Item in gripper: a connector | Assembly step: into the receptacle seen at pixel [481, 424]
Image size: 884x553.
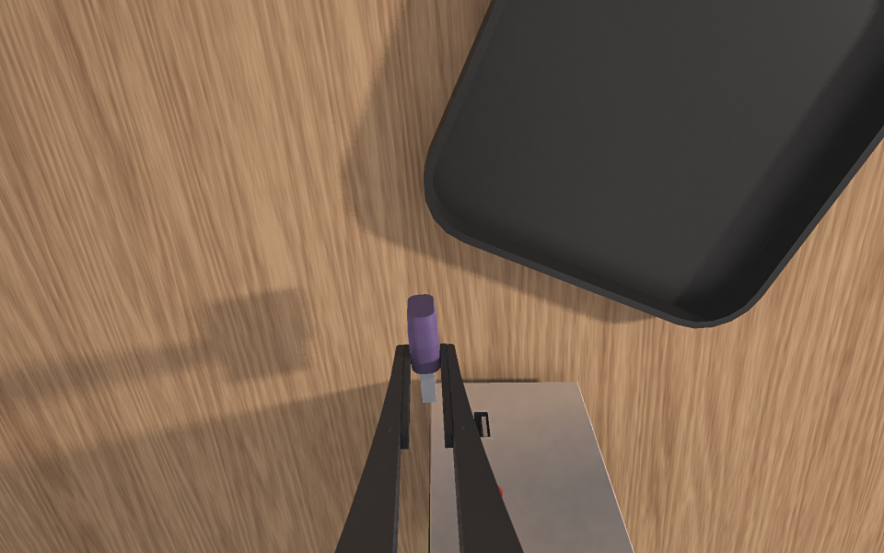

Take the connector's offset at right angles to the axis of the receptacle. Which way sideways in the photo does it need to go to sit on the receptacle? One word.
right
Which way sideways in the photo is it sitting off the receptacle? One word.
left
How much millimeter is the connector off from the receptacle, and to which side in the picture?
17.2 mm to the left
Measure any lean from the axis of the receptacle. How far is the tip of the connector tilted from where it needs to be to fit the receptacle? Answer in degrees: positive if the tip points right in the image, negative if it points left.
+4°
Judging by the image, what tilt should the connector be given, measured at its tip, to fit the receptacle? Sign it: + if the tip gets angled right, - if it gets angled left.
-4°
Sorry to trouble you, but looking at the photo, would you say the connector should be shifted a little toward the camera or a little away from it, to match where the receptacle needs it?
toward
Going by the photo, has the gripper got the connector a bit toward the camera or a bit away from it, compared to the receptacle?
A bit away from the camera, 0.9 mm.
